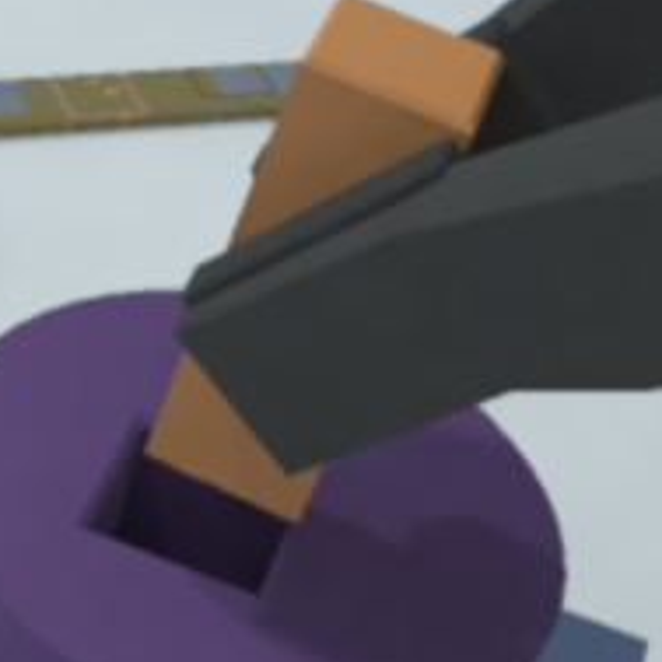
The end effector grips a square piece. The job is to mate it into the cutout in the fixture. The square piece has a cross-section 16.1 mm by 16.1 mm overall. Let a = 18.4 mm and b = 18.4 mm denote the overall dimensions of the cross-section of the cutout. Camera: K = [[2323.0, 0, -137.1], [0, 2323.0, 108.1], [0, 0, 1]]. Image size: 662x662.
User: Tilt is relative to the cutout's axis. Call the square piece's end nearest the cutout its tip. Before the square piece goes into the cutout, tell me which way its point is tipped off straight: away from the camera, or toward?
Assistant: Toward
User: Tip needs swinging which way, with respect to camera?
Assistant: Away from the camera.
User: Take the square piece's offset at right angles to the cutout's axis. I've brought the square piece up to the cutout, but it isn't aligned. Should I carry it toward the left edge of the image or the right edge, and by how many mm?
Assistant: The left edge, 2.5 mm
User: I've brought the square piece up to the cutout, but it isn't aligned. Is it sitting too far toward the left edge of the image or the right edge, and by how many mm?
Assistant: The right edge, 2.5 mm
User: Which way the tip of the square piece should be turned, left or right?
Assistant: It should be turned to the right.
